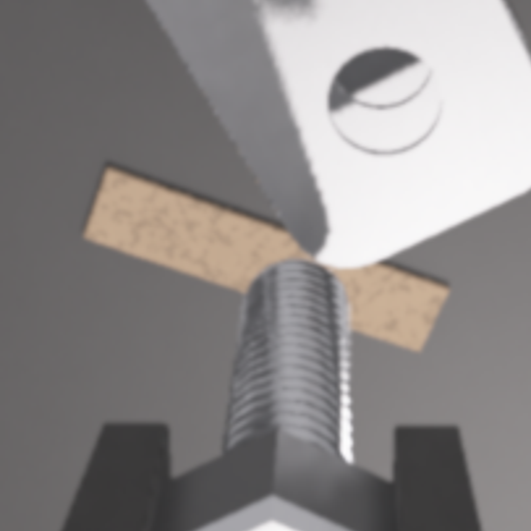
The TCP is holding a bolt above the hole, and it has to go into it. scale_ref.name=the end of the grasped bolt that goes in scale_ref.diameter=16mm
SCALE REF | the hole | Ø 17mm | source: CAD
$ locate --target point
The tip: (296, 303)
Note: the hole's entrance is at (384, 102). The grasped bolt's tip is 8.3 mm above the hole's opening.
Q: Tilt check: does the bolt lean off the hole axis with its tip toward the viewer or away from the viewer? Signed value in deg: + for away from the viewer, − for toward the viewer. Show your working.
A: If it were straight, the bolt would be seen about 29° from end-on
It's seen about 29° from end-on
Its tail end leans 29 - 29 = 0°
So: 0

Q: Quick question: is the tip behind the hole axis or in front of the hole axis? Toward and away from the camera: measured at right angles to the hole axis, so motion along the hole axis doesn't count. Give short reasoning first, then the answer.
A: Tip at (296, 303), hole at (384, 102)
Gap along the axis ≈ 8.3 mm
Pushed straight in, it lands at (298, 276)
Its miss has a component of 175.8 px away from the viewer
Scale that way ≈ 6.07 px/mm
Offset = 175.8 / 6.07 = 29.0 mm
So: behind

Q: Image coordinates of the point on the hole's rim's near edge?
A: (386, 46)

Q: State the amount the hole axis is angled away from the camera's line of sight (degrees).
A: 20

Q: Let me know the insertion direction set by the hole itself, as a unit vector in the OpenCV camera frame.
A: [-0.04, -0.42, 0.91]

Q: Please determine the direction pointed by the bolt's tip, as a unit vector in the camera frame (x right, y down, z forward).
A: [-0.04, -0.42, 0.91]

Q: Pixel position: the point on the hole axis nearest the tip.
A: (386, 122)

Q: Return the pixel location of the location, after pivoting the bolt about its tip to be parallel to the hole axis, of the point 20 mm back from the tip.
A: (290, 375)
